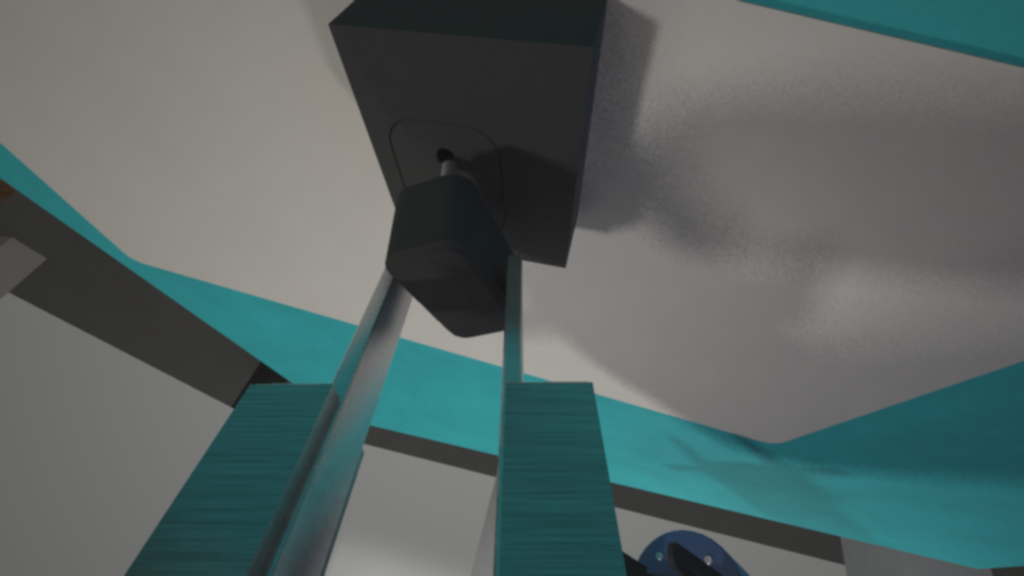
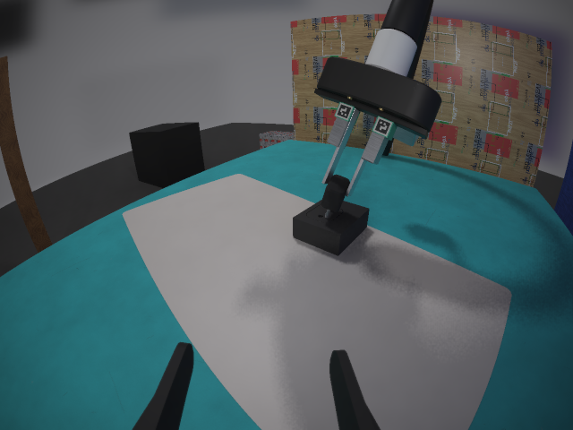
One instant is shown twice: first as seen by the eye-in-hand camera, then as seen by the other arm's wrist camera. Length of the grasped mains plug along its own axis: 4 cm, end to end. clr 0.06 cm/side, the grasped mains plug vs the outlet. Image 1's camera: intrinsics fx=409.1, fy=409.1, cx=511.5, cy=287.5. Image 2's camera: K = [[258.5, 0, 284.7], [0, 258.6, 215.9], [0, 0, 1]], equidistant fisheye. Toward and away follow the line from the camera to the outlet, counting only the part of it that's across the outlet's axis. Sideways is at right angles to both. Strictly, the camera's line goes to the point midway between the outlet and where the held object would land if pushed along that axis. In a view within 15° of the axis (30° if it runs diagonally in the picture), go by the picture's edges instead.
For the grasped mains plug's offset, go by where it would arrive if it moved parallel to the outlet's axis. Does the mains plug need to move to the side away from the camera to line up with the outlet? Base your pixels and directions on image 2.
Yes
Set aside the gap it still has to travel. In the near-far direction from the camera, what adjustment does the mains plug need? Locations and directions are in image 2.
Move it farther from the camera.
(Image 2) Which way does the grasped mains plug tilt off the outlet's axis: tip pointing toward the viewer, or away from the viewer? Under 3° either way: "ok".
away
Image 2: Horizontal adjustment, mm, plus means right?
-4.2 mm
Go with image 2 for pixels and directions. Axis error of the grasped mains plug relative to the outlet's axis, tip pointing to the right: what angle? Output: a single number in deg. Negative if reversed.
-14
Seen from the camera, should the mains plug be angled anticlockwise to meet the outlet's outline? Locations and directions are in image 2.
No
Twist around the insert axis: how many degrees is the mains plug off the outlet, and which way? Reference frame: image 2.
18°, counterclockwise
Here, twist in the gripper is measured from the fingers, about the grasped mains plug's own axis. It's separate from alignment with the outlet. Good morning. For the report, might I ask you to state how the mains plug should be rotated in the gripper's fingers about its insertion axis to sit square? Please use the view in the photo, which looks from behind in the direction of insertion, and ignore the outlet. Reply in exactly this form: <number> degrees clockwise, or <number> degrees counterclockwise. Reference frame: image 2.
18 degrees clockwise
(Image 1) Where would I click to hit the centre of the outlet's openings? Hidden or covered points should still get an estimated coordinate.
(450, 183)
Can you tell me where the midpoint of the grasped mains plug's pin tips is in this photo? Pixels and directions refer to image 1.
(464, 189)
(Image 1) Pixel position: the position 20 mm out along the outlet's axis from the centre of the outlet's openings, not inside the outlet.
(426, 230)
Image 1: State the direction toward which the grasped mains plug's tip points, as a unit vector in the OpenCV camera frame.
[-0.03, -0.82, 0.57]
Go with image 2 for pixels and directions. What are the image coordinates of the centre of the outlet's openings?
(325, 212)
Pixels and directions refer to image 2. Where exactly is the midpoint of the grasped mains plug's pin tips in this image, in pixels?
(328, 212)
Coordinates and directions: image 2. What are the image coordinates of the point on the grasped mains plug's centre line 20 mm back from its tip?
(333, 198)
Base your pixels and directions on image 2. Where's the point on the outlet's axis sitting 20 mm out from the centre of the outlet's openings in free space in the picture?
(325, 196)
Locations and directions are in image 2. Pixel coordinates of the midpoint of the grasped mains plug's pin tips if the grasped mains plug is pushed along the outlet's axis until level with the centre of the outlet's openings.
(328, 214)
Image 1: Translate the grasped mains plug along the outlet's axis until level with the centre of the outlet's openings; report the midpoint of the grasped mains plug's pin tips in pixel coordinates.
(465, 186)
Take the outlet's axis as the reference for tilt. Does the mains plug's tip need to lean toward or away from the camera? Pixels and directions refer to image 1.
It needs to lean toward the camera.
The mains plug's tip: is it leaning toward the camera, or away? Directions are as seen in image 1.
away
